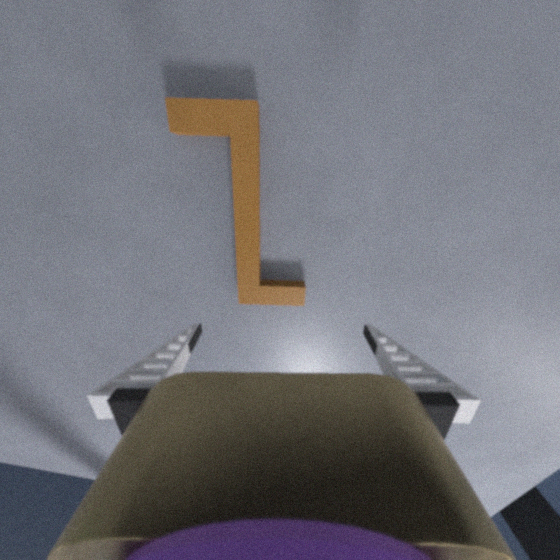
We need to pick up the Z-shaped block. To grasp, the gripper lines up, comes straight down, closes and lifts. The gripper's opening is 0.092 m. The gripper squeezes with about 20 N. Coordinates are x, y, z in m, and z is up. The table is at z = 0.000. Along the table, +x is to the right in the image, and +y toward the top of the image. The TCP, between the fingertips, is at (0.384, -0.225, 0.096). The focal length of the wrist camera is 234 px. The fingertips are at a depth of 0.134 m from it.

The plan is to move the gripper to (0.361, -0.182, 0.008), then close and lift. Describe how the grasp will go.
It's held firmly, and lifts cleanly.

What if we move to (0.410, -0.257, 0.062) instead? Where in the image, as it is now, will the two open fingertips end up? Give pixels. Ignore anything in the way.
(255, 336) and (376, 337)

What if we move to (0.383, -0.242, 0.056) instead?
(219, 314) and (341, 315)

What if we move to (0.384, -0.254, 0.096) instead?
(208, 366) and (356, 367)

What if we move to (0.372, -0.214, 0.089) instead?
(182, 304) and (341, 305)
